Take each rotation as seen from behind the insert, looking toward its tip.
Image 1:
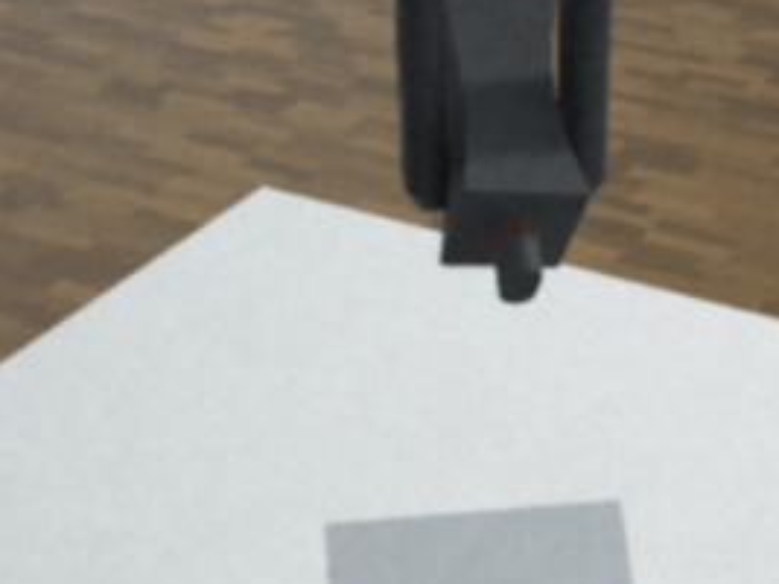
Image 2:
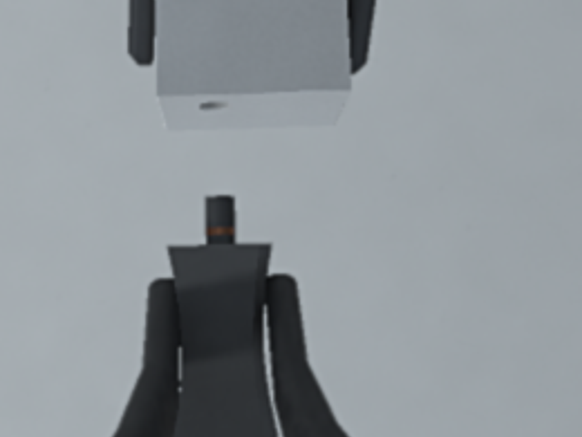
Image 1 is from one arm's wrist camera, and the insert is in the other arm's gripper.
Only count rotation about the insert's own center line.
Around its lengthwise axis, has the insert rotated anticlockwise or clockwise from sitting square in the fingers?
anticlockwise
